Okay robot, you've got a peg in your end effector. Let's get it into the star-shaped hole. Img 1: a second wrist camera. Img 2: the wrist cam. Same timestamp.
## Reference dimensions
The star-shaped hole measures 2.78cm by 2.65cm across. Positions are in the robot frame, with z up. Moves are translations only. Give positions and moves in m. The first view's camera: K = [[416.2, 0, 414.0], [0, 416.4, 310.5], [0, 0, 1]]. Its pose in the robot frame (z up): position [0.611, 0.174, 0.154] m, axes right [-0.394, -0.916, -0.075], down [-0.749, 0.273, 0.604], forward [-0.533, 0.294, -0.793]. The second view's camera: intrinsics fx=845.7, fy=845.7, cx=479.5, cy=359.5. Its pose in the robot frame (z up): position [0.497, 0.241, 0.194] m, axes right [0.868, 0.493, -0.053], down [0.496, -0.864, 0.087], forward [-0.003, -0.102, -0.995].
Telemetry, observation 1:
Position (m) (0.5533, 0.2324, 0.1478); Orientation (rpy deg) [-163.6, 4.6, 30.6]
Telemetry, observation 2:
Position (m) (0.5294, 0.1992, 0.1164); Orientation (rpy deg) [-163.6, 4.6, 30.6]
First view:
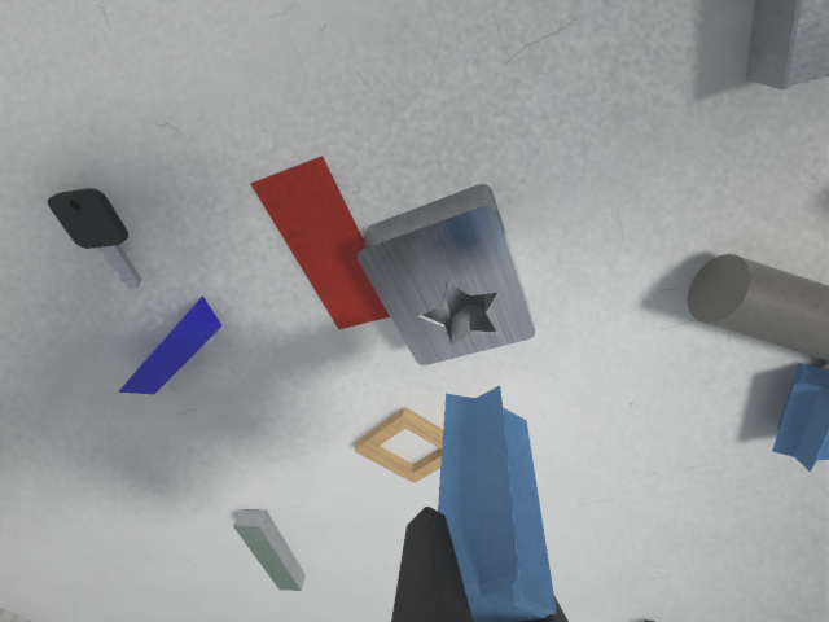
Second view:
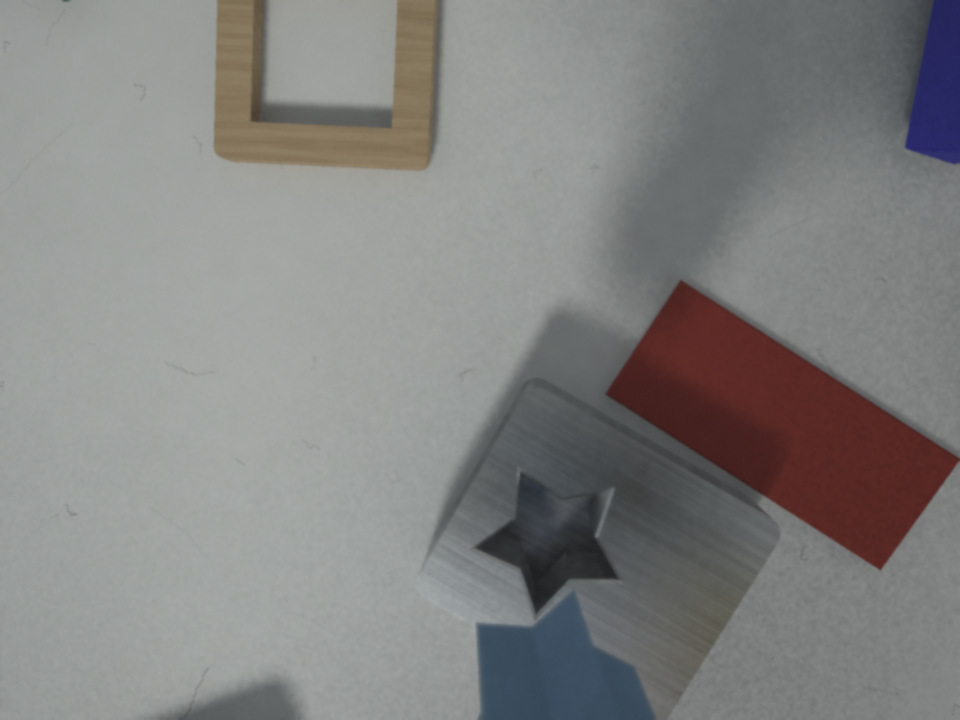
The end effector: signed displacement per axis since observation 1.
(-0.0239, -0.0332, -0.0314)

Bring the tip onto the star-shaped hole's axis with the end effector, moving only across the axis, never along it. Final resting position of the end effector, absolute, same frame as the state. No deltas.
(0.5295, 0.2034, 0.1164)
